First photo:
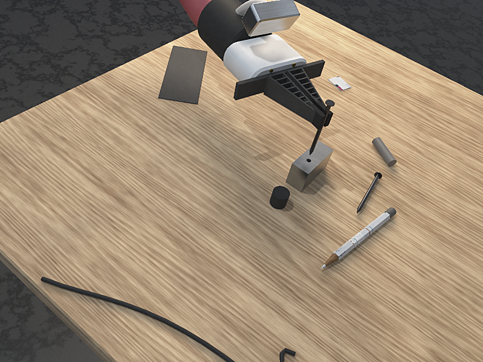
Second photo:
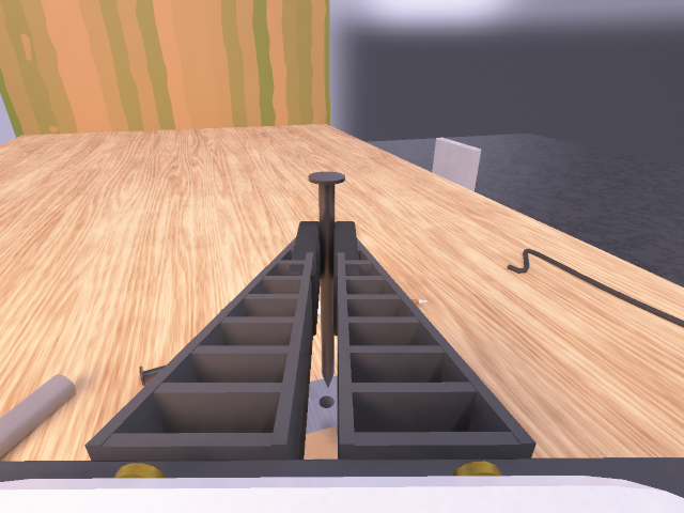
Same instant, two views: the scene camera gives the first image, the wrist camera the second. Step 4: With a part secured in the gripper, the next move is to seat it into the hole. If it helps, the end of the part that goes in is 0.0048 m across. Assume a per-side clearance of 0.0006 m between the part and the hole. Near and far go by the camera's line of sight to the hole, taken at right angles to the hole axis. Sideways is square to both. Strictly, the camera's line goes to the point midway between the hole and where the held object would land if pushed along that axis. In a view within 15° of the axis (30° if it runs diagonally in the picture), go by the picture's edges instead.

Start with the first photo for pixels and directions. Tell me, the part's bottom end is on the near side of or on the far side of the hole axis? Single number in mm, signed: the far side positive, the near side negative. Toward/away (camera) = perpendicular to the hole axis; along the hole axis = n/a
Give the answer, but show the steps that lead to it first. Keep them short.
The first photo: tip at x=309, y=155, hole at x=308, y=160
The second photo: tip at x=328, y=386, hole at x=326, y=401
Let g be the gap along the axis, d the offset away from the first photo's camera, and s the offset to the right in the first photo
s ≈ -1.1 mm
In the first photo it looks 6.6 mm out along the axis: 0.74 g + 0.67 d = 6.6
In the second photo it looks 5.3 mm out along the axis: 0.68 g - 0.41 d + 0.61 s = 5.3
Solving: g = 8.8 mm, d = 0.1 mm
Answer: +0.1
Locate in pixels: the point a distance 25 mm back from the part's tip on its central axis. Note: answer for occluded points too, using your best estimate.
x=315, y=139
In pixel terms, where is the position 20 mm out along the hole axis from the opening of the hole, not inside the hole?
x=313, y=148
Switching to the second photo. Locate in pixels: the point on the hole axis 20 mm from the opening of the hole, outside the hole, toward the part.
x=326, y=362
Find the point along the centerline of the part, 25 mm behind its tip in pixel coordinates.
x=327, y=333
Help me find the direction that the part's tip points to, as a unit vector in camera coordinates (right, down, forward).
[-0.01, 0.89, 0.45]
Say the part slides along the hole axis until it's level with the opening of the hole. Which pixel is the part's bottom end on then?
x=328, y=403
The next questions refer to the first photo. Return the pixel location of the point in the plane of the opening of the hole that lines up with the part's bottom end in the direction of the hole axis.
x=307, y=160
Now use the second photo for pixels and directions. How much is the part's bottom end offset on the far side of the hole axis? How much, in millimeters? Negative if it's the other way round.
-1.0
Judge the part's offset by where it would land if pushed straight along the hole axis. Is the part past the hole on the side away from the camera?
No
